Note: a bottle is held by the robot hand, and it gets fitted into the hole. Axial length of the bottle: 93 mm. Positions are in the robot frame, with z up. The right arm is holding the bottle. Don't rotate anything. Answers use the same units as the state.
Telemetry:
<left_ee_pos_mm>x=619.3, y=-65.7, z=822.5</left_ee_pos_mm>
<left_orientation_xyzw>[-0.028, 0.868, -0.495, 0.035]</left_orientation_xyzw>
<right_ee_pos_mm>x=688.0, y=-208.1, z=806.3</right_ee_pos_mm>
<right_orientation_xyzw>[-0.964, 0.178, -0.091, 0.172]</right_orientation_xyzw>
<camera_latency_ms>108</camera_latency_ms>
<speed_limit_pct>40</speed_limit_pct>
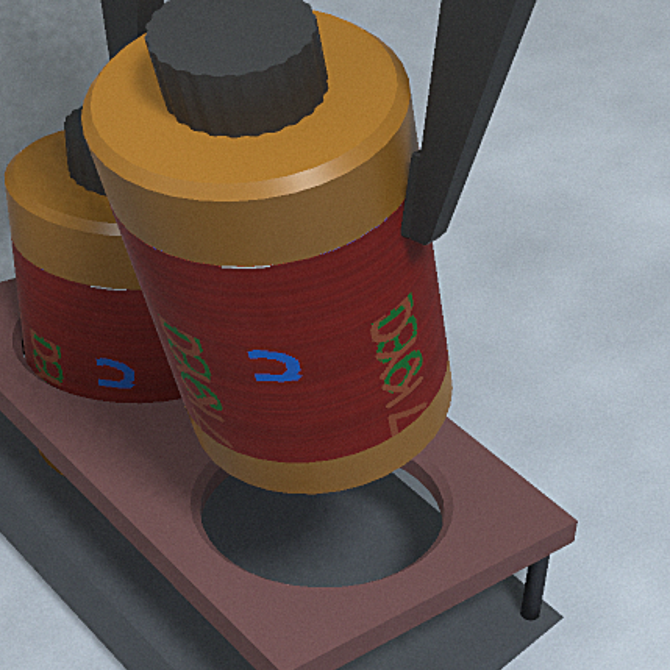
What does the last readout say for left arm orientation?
[-0.028, 0.868, -0.495, 0.035]
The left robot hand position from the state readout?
x=619.3, y=-65.7, z=822.5
